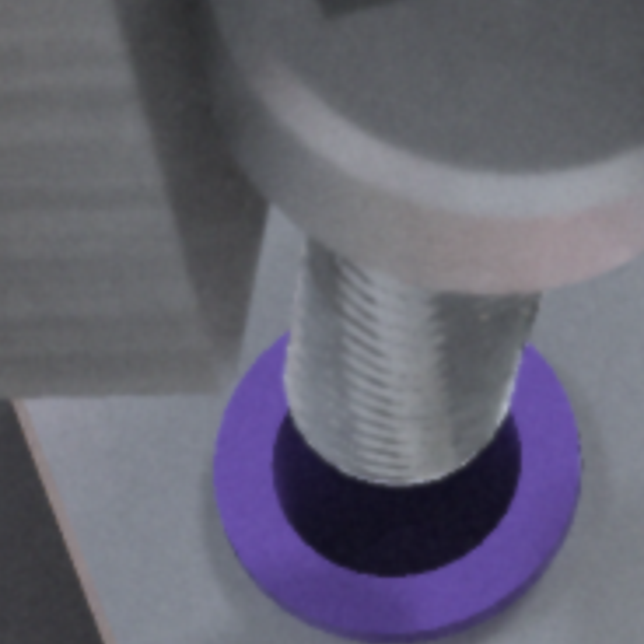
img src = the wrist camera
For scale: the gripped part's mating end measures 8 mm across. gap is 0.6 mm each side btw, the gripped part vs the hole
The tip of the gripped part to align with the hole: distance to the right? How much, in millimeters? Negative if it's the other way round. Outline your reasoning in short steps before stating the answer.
Tip at [396, 383], hole at [397, 460]
Gap along the axis ≈ 7.7 mm
Pushed straight in, it lands at [415, 460]
Its miss has a component of 17.4 px to the right
Scale that way ≈ 27.12 px/mm
Offset = 17.4 / 27.12 = 0.6 mm
Answer: -0.6
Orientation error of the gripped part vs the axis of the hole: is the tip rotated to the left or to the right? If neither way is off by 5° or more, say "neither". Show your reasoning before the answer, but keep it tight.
Tip at [396, 383]
20 mm back along its center line: [451, 152]
If it were straight, that would be at [333, 128]
The difference has a component of 107.8 px to the right
At about 34.16 px/mm, that's 107.8 / 34.16 = 3.2 mm
Its back end leans asin(3.2 / 20) = 9° that way, so its tip points to the left
Answer: left
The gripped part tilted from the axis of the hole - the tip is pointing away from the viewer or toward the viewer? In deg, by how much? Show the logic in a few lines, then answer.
Tip at [396, 383]
20 mm back along its center line: [451, 152]
If it were straight, that would be at [333, 128]
The difference has a component of 45.8 px toward the viewer
At about 30.31 px/mm, that's 45.8 / 30.31 = 1.5 mm
Its back end leans asin(1.5 / 20) = 4° that way, so its tip points away from the viewer
Answer: away, 4°
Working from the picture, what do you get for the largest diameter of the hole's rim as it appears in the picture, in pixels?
251 px
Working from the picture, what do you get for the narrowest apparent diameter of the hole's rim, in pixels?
229 px
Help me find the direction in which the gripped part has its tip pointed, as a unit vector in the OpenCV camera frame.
[-0.24, 0.34, 0.91]
